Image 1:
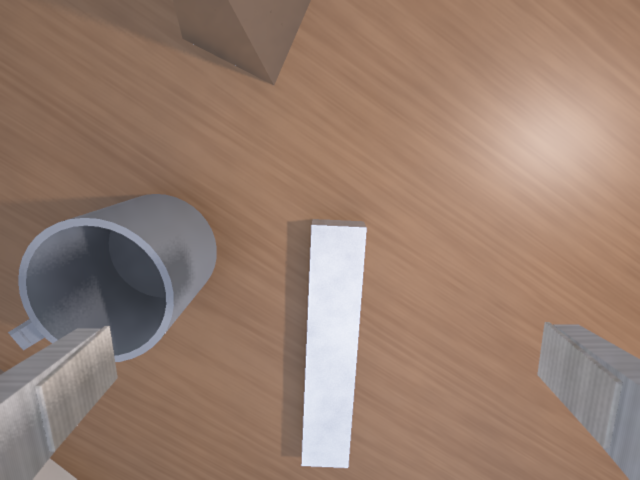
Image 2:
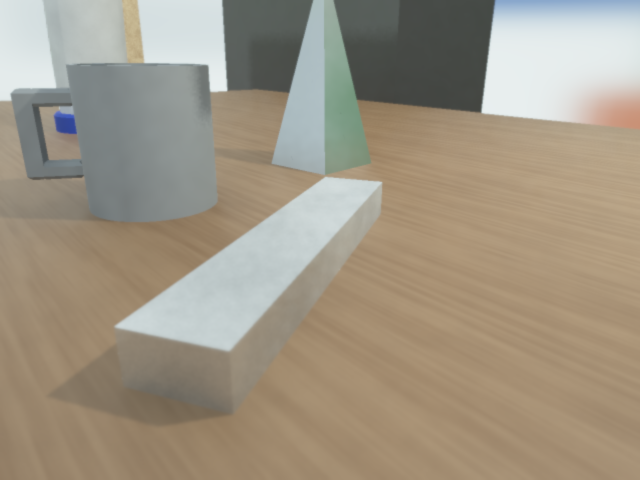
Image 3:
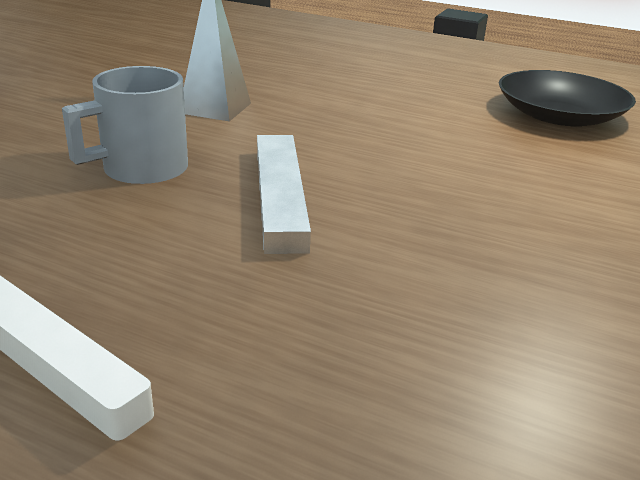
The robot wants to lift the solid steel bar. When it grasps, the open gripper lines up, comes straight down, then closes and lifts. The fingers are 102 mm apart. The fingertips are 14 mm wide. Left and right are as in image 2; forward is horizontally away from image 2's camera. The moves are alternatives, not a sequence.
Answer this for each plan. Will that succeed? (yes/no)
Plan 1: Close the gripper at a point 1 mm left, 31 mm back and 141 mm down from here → no
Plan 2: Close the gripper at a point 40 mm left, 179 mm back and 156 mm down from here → no
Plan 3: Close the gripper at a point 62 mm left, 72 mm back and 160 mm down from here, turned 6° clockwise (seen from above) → no
